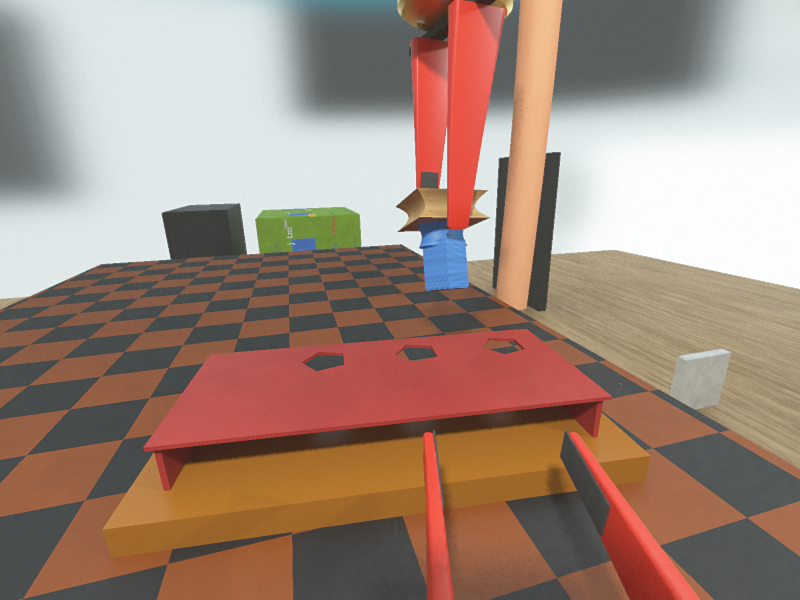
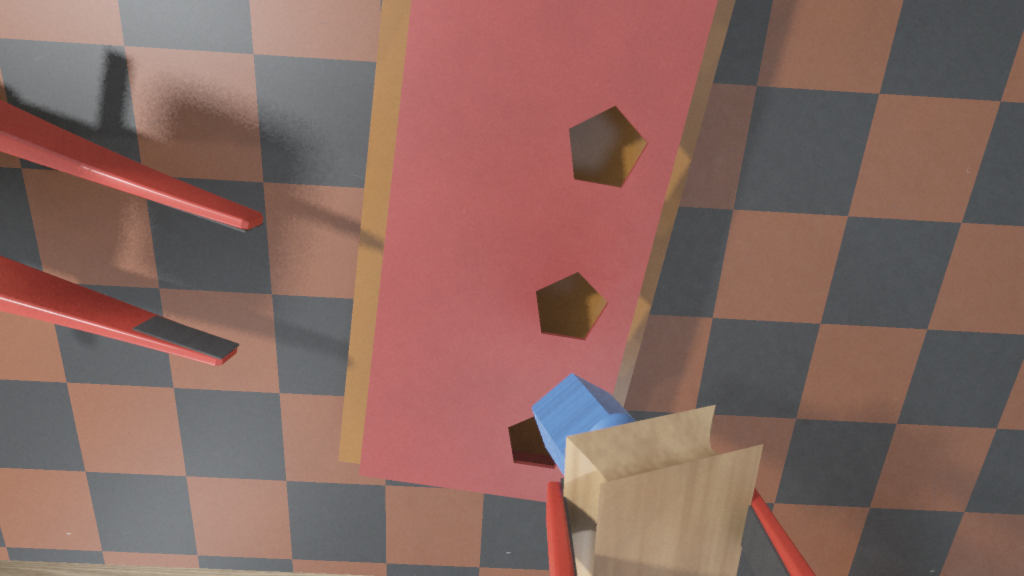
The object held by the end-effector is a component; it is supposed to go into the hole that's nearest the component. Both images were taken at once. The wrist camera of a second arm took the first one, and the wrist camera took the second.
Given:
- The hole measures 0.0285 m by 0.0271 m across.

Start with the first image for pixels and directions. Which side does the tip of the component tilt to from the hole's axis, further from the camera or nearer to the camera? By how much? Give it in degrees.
17.9° nearer
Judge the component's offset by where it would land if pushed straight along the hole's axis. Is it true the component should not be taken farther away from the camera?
Yes
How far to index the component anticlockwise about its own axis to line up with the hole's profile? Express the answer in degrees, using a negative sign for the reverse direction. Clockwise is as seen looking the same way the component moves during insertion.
-10.5
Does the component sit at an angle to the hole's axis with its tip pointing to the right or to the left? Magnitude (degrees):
4.3° right
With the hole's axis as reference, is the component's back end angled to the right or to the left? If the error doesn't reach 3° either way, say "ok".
Left
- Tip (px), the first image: (446, 289)
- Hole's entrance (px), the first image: (416, 352)
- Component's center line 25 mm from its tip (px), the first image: (443, 250)
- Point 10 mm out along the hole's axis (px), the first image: (416, 338)
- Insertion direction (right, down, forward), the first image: [0.02, 0.95, 0.30]
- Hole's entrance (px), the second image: (569, 308)
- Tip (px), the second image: (569, 410)
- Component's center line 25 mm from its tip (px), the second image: (605, 457)
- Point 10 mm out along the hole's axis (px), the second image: (572, 318)
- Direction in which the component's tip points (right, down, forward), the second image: [-0.32, -0.35, 0.88]
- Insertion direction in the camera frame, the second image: [0.00, -0.32, 0.95]
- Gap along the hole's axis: 42.9 mm
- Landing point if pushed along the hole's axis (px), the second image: (556, 353)
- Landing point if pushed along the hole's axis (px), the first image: (445, 350)
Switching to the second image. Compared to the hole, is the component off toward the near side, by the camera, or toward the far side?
Toward the far side, 17.2 mm.
